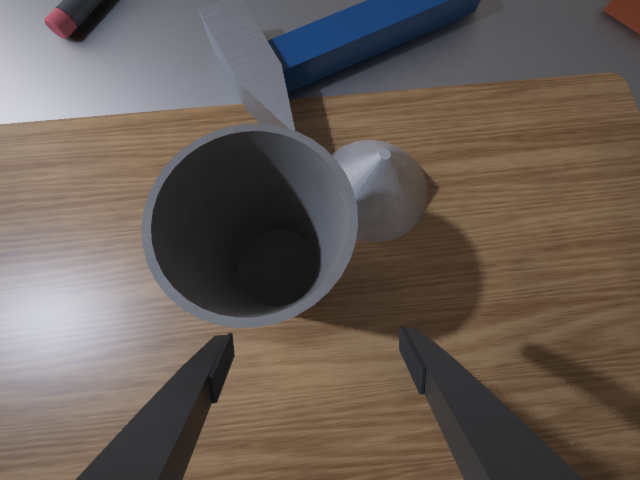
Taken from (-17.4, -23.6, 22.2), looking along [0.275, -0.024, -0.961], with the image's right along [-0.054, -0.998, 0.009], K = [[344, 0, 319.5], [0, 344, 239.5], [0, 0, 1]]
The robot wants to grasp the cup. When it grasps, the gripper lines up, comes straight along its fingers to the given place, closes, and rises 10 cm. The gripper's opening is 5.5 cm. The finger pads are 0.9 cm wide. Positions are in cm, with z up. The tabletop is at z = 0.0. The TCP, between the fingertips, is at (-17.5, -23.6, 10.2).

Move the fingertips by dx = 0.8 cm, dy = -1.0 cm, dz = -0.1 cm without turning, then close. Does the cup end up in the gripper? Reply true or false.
false

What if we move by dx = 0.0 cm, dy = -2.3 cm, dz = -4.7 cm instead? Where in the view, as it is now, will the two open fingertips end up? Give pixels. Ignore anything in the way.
(306, 339) and (424, 335)

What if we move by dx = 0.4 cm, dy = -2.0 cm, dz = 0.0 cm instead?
(295, 329) and (457, 323)

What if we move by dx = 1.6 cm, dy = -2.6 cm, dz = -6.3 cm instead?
(312, 308) and (417, 304)
